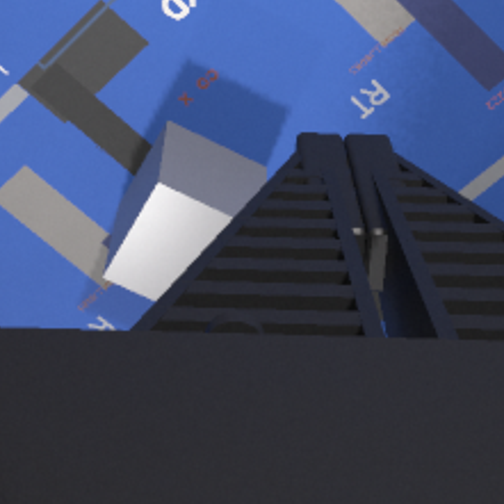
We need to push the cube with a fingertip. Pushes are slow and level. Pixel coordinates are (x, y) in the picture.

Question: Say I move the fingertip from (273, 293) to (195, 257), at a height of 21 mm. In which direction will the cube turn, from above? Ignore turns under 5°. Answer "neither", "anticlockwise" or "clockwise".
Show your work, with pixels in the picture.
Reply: In the picture, it goes mostly left.
The center of mass is at (188, 219).
The push's line passes below the center of mass.
Pushing left, below the center of mass, turns it clockwise.
Answer: clockwise
